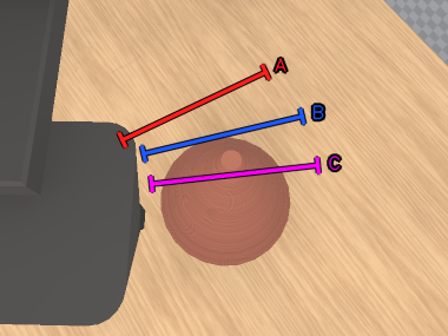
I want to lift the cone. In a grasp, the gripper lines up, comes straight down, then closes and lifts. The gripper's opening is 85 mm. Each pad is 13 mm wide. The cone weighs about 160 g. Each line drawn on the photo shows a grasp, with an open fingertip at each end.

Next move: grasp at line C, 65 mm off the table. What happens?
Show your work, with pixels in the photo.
Open fingertips: (151, 183) and (317, 165)
Way in: clear.
The fingers overlap it by 23 mm from their tips.
Width at the pads: 27 mm
Once gripped, the pads press on it about 25° from head-on.
Weight: about 160 g
Center of mass: (226, 190), 1 mm horizontally from the middle of where it's gripped
The pads can hold that.
Answer: It's held firmly, and lifts cleanly.
